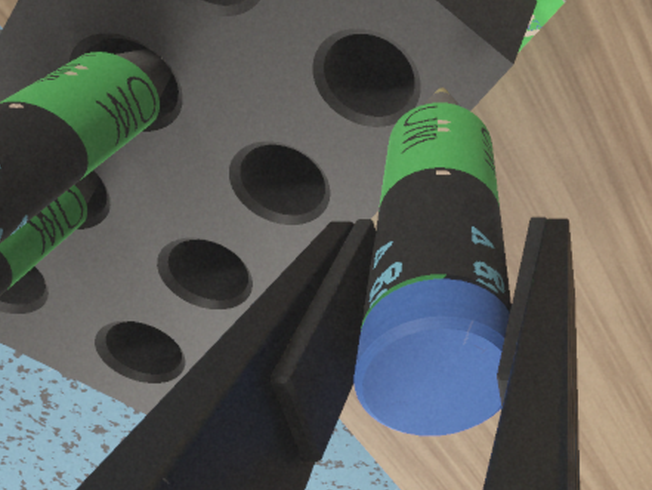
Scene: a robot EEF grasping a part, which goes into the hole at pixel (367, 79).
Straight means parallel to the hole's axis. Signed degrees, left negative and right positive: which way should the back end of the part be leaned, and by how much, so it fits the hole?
-13°
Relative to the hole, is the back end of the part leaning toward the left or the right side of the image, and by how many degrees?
Toward the right side, 13 degrees
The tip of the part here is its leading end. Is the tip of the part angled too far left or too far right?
Too far left
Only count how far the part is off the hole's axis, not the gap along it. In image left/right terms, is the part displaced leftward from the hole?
No
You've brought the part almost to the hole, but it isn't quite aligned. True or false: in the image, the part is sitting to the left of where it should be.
False
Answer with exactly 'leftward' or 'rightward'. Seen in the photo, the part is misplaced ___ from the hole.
rightward
